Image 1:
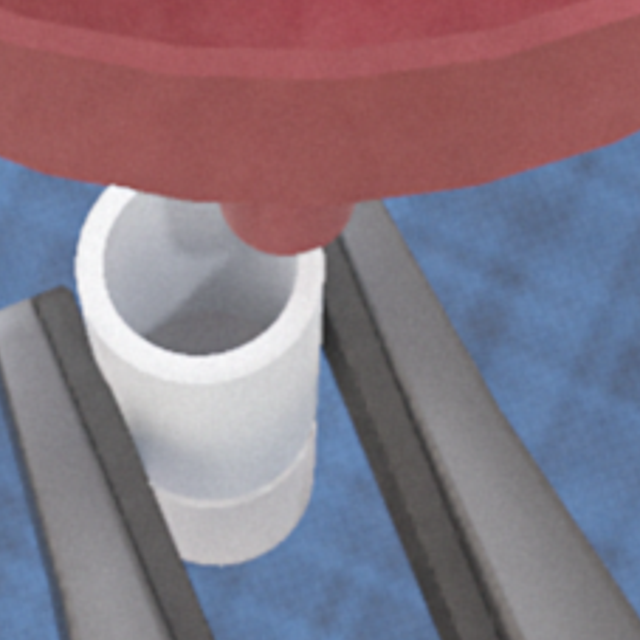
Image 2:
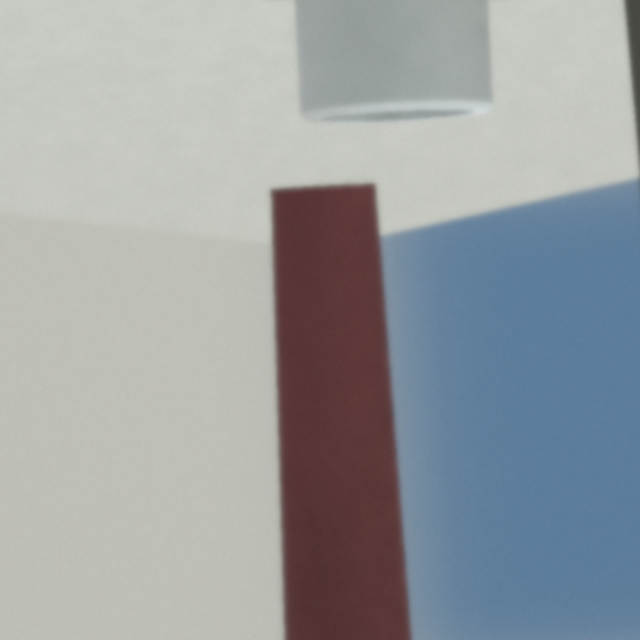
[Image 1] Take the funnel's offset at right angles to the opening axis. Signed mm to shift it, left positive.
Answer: 4.9 mm
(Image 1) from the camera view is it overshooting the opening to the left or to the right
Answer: to the right
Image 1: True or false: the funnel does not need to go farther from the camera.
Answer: True
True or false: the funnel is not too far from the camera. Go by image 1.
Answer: False
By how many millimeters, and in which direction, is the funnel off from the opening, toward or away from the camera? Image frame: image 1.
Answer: 2.4 mm away from the camera
